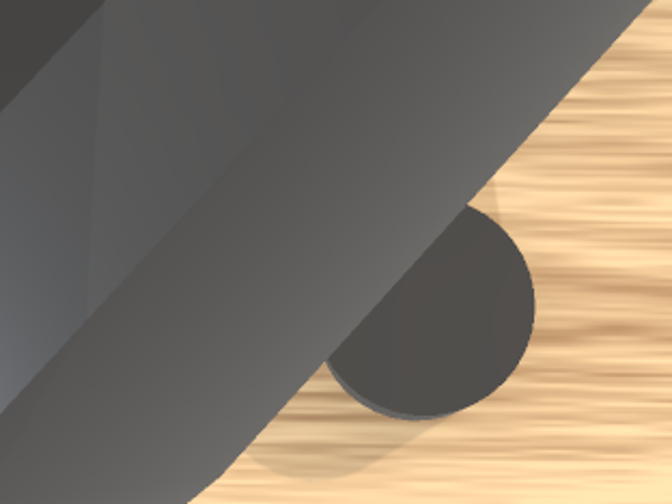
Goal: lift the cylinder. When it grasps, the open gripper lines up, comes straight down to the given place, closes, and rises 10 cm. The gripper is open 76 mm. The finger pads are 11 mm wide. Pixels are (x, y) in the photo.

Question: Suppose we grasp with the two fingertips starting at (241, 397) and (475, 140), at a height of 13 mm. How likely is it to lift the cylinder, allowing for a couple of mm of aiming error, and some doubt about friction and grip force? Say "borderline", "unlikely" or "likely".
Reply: borderline
